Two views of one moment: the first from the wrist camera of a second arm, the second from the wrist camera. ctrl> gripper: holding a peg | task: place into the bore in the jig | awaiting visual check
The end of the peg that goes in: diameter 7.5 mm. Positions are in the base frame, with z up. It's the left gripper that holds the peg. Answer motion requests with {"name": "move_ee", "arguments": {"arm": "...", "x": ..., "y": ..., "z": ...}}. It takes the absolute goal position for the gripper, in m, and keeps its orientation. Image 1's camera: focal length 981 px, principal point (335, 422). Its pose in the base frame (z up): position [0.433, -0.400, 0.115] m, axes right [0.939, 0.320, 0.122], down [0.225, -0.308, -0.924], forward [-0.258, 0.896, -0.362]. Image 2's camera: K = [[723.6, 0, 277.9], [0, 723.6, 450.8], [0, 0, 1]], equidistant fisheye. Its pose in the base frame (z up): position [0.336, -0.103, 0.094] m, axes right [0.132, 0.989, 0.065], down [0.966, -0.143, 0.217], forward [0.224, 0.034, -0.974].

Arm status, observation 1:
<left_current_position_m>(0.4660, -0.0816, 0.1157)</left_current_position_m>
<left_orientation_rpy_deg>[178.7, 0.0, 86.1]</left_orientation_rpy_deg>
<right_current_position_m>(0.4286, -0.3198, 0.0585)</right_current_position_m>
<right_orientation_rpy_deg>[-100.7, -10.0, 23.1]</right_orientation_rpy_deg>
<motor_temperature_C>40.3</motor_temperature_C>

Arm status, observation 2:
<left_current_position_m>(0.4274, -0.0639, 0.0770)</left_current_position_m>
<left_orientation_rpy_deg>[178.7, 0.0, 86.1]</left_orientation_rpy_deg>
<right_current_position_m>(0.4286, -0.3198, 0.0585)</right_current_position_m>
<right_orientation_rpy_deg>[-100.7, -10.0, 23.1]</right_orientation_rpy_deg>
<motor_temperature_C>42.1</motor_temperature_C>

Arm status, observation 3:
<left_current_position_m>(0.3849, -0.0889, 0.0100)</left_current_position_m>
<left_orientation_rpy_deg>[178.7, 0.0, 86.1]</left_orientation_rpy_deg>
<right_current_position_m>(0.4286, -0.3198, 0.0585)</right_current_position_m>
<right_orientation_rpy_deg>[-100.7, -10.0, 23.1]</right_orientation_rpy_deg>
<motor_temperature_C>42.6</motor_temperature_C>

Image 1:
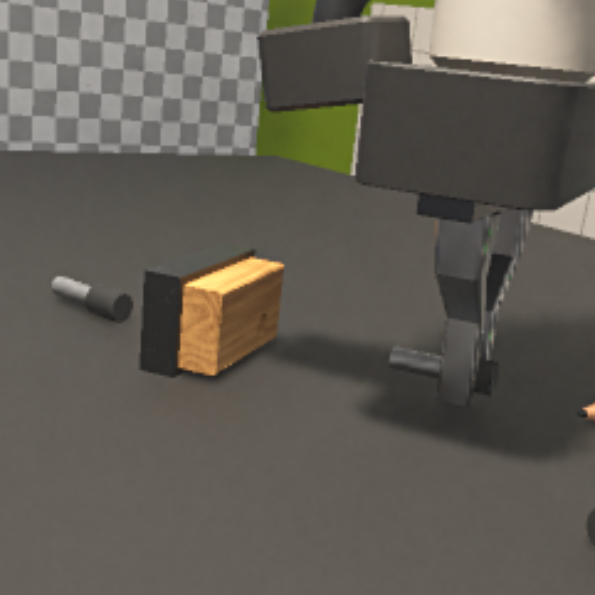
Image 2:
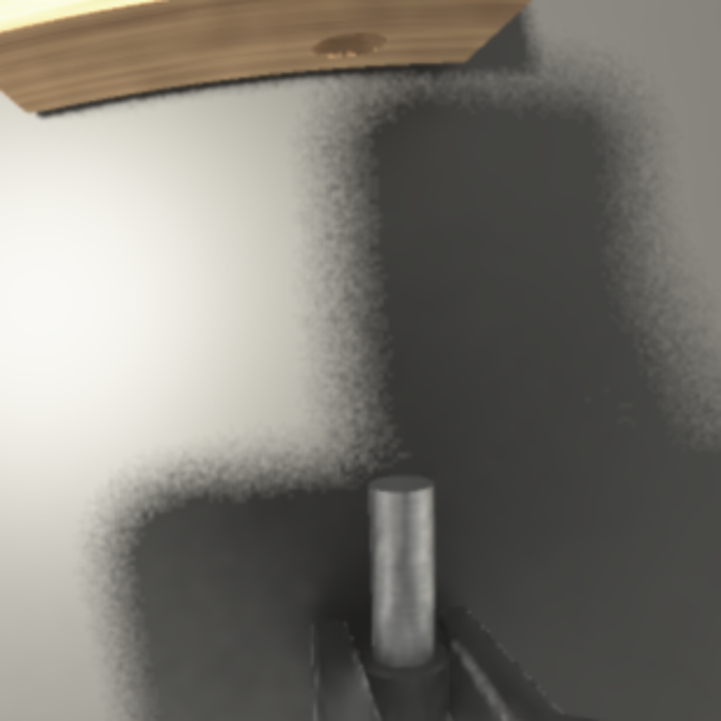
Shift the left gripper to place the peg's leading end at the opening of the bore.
{"name": "move_ee", "arguments": {"arm": "left", "x": 0.3364, "y": -0.0889, "z": 0.0117}}
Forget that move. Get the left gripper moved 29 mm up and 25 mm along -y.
{"name": "move_ee", "arguments": {"arm": "left", "x": 0.3849, "y": -0.1139, "z": 0.0390}}
